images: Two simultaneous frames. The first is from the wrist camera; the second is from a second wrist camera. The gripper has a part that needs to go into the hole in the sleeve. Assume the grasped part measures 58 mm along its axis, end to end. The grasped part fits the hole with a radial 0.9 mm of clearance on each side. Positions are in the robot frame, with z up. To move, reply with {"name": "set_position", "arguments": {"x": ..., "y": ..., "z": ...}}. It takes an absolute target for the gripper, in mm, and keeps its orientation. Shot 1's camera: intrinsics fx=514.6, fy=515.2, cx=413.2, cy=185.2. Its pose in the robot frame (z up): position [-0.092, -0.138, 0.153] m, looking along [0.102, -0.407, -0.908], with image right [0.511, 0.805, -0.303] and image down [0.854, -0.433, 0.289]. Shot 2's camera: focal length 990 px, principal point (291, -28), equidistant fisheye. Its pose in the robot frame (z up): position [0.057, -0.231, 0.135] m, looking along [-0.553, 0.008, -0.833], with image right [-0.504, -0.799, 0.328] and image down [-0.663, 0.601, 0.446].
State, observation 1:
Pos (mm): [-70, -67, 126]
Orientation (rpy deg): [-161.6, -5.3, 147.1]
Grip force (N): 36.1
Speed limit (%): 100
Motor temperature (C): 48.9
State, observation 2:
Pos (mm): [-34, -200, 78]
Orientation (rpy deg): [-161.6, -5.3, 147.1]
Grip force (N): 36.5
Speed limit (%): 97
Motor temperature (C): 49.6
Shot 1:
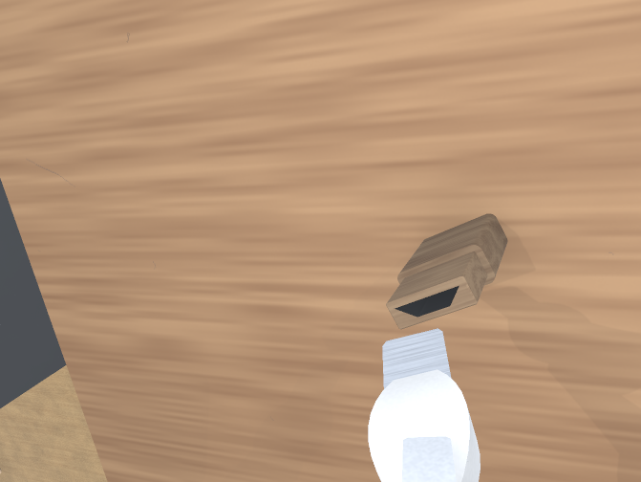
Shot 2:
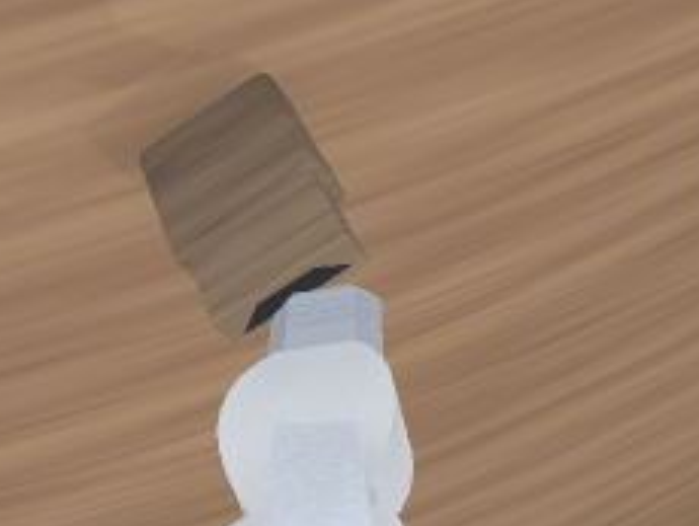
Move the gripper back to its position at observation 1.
{"name": "set_position", "arguments": {"x": -70, "y": -67, "z": 126}}
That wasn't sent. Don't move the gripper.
{"name": "set_position", "arguments": {"x": -34, "y": -200, "z": 78}}
